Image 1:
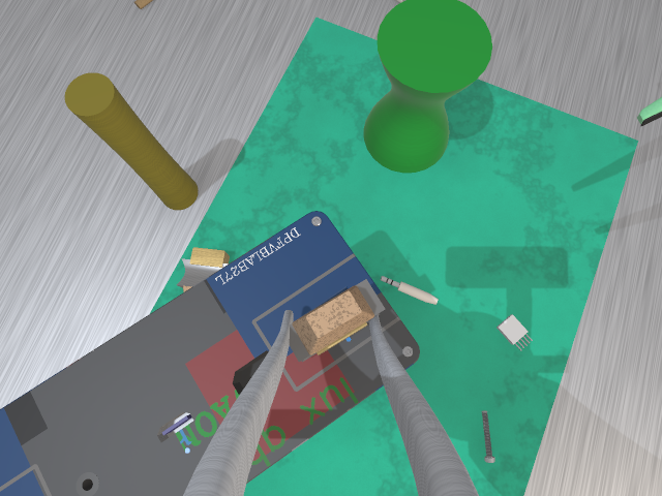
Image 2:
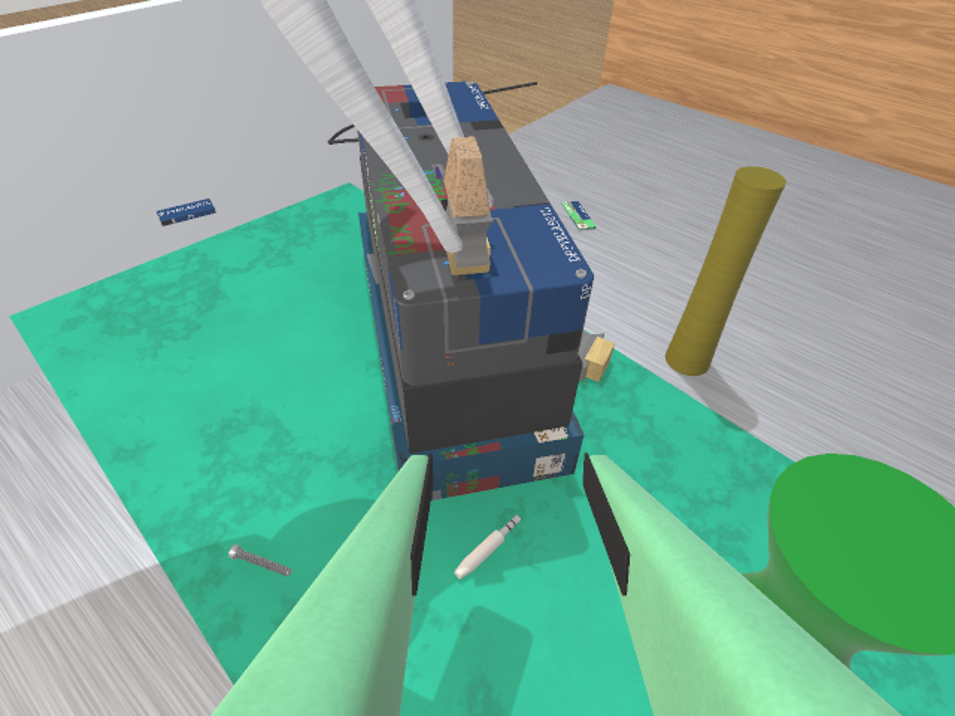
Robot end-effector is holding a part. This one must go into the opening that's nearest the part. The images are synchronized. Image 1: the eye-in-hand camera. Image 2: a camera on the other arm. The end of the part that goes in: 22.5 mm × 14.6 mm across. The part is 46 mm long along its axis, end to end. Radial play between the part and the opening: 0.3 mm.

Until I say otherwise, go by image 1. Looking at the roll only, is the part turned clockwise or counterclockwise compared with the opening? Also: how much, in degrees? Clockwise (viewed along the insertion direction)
clockwise, 3 degrees
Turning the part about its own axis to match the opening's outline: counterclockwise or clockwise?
counterclockwise
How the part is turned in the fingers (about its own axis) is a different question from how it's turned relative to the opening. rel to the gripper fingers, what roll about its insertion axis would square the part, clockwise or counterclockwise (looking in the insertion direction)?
clockwise
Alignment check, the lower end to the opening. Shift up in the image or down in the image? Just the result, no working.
up
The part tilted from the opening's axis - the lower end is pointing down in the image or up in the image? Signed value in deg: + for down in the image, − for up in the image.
0
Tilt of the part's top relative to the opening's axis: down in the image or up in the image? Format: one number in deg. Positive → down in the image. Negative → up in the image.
0
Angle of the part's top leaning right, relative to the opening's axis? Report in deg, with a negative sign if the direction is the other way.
0
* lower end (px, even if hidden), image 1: (333, 325)
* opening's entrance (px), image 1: (333, 317)
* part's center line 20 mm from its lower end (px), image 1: (333, 321)
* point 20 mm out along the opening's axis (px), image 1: (333, 312)
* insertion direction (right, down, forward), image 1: [0.01, 0.25, 0.97]
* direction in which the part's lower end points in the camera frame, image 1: [0.00, 0.25, 0.97]
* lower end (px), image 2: (465, 257)
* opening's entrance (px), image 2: (473, 260)
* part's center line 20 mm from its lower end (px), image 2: (466, 213)
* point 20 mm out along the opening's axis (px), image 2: (474, 216)
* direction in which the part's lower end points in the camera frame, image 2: [-0.02, 0.70, 0.71]
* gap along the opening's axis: 0.3 mm
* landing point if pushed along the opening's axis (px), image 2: (465, 258)
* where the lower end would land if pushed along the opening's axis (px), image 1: (333, 325)
